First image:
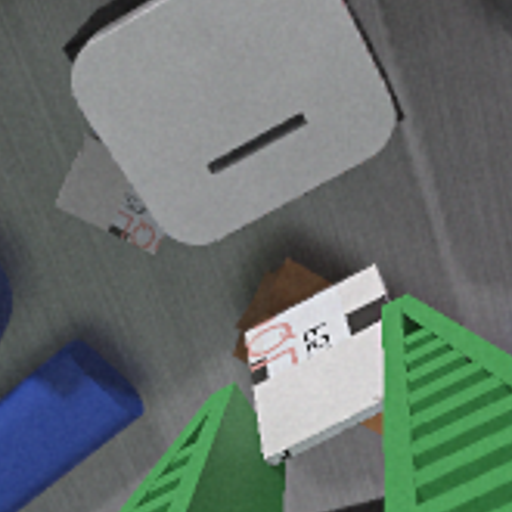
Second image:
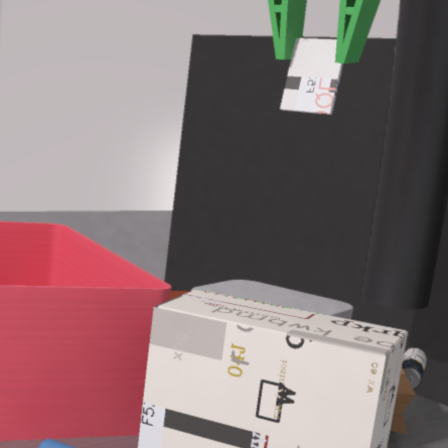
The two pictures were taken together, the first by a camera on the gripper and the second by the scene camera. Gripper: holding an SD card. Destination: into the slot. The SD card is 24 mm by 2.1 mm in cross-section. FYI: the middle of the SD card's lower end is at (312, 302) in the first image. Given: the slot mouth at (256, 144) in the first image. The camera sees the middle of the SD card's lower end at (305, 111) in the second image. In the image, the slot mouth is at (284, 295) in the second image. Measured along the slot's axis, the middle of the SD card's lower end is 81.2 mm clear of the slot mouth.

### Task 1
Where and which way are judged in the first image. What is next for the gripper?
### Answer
Tilt the SD card's back end 6° left and 9° closer to the camera, pivoting on its leading end. Shift the SD card 9.9 mm left and 3.7 mm closer to the camera. Then guide it straight in.
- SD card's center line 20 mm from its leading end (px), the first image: (329, 375)
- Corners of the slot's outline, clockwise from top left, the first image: (205, 164), (301, 111), (308, 123), (212, 176)
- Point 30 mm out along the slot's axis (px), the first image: (254, 184)
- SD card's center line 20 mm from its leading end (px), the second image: (315, 66)
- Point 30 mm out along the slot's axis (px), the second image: (294, 229)
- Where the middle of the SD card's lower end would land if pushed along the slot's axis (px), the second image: (279, 290)
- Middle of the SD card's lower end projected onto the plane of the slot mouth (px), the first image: (301, 160)
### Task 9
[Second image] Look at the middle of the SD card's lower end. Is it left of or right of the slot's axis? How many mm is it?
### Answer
2.5 mm left
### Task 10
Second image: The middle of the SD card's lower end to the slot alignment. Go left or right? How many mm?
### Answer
2.5 mm right
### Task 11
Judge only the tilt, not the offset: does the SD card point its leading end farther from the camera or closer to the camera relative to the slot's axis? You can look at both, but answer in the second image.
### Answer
Closer
